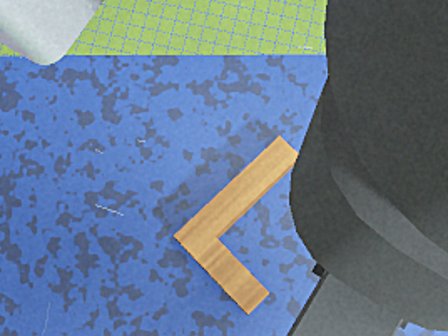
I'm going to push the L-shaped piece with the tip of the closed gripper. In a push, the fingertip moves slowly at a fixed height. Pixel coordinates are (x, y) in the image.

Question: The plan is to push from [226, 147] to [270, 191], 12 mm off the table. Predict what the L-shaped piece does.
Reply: It slides, and turns clockwise by about 25° (seen from above).
